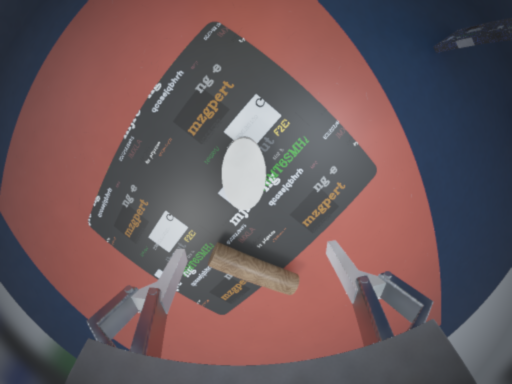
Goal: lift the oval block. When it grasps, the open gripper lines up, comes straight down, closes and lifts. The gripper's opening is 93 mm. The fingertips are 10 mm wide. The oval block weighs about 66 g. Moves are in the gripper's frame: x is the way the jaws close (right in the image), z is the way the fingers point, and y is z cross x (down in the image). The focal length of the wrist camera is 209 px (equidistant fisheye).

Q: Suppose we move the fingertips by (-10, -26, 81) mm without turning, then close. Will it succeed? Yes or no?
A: No
